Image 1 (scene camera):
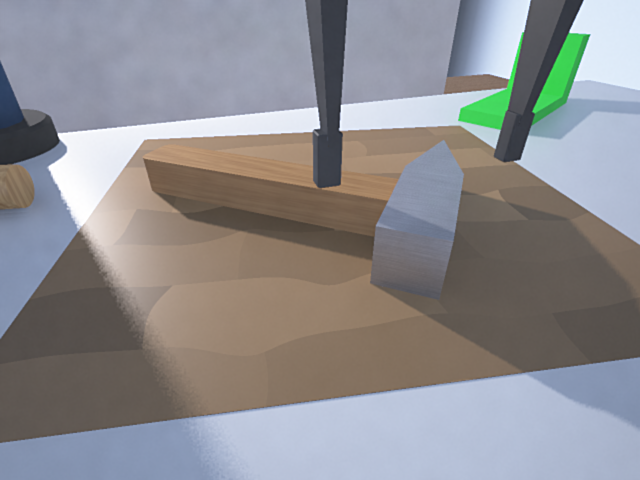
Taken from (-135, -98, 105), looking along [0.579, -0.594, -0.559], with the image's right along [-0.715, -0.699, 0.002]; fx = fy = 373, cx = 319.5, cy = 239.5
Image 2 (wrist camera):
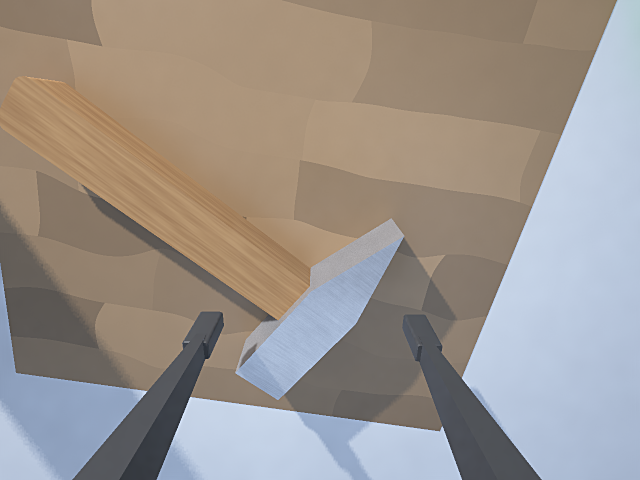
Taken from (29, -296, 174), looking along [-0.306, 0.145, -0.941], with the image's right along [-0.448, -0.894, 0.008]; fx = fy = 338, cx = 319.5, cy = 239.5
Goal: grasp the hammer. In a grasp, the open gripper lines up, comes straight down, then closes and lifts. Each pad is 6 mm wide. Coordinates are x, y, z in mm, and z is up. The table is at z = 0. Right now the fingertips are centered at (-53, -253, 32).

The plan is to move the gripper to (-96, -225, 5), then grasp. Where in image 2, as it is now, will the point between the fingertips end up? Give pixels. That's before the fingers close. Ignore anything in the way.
(305, 367)

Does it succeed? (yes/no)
no

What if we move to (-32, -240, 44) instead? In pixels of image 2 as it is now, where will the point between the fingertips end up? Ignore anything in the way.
(264, 310)

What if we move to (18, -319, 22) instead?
(375, 117)
